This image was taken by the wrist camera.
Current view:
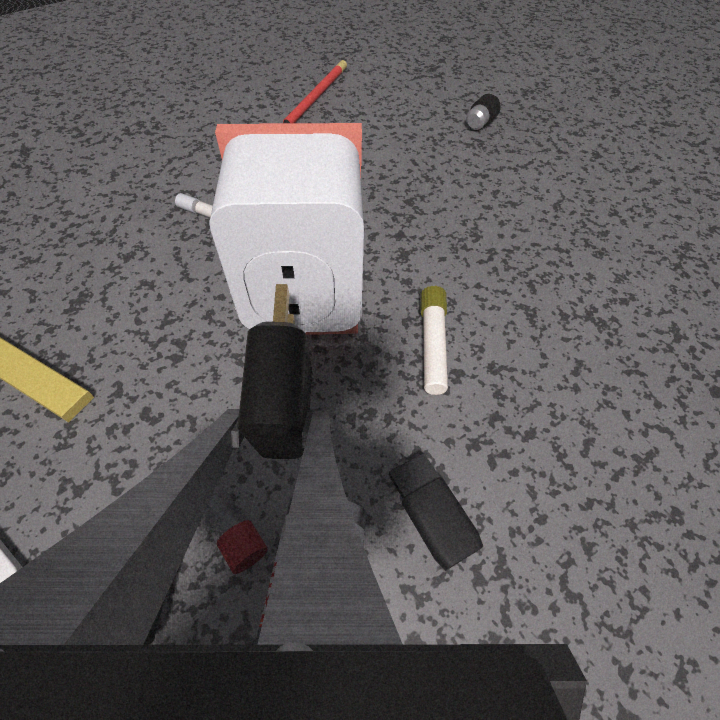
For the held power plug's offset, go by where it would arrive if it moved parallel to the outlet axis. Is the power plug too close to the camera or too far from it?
Too close

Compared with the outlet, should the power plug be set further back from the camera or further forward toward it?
Further back

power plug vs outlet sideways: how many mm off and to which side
2 mm, left

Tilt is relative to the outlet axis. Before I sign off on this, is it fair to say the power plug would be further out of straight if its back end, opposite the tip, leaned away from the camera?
Yes

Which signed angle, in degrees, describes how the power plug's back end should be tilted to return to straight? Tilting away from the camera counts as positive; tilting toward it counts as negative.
-12°
